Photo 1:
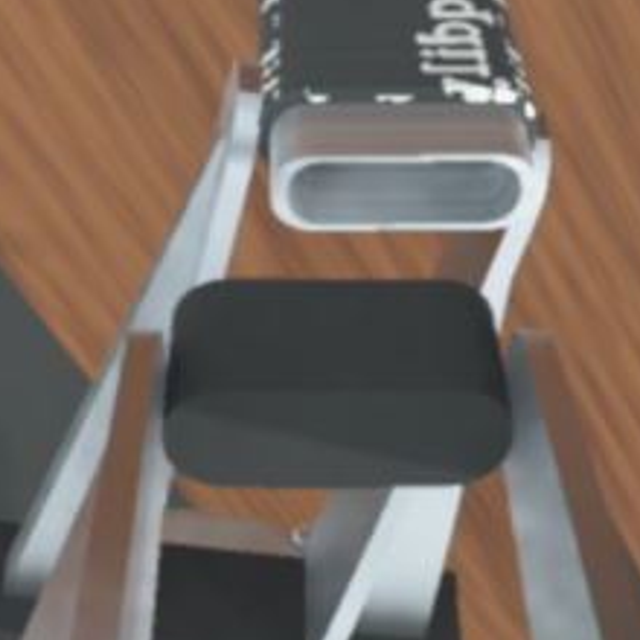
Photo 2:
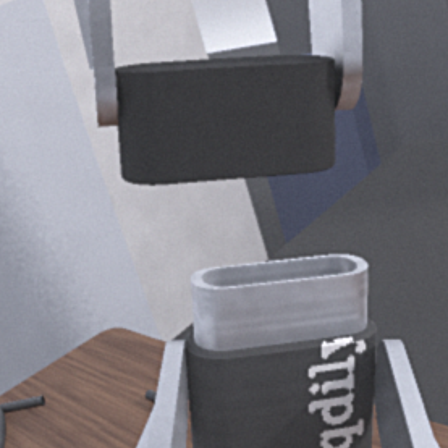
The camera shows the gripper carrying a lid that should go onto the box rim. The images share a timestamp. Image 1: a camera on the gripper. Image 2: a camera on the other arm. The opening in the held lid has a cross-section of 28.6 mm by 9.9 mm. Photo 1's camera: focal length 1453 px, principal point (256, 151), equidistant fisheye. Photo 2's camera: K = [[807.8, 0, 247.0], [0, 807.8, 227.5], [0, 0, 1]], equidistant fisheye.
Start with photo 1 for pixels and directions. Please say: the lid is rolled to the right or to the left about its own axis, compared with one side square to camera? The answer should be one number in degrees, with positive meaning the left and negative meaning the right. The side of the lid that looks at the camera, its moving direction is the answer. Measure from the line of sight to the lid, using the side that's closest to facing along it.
-4
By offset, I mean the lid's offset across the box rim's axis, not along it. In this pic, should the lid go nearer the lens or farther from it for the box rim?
Nearer
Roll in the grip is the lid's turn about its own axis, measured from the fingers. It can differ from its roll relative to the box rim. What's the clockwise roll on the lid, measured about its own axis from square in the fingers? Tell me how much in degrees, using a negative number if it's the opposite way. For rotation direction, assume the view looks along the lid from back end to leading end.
0
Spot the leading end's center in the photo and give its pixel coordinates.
(333, 326)
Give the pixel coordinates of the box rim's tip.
(404, 193)
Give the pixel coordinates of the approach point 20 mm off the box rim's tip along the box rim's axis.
(420, 319)
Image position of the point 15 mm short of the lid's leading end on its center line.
(338, 438)
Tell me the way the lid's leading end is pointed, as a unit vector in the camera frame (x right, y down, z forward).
[0.01, -0.56, 0.83]
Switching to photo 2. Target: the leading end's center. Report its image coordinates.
(229, 169)
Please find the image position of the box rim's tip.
(280, 271)
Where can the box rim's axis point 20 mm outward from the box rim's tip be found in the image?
(277, 144)
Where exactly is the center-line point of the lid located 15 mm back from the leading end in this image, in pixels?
(225, 64)
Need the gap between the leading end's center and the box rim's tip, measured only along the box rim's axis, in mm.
17.5 mm
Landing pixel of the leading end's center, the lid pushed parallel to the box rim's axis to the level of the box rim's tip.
(233, 283)
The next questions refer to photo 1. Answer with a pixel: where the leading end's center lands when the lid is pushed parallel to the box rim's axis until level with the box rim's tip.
(328, 216)
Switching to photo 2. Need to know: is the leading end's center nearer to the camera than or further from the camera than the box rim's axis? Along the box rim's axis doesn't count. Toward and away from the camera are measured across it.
Nearer
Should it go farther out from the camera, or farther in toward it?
Farther out from the camera, 4.5 mm.
